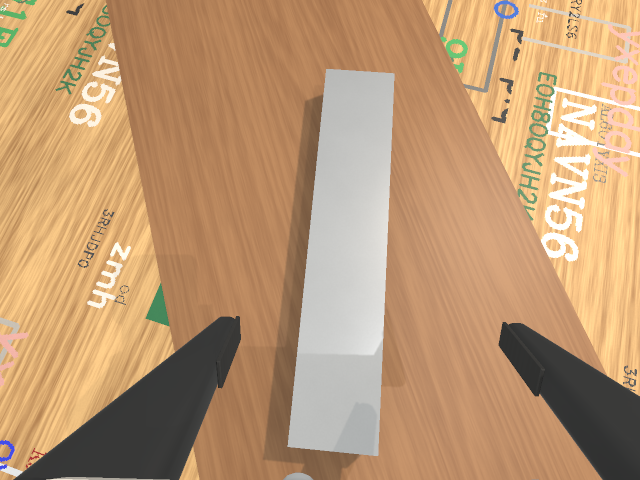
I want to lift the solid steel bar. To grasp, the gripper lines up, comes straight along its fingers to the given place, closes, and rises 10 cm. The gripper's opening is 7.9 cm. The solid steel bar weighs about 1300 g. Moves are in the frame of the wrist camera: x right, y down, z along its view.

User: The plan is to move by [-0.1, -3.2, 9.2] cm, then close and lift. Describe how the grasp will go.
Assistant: It's held firmly, and lifts cleanly.
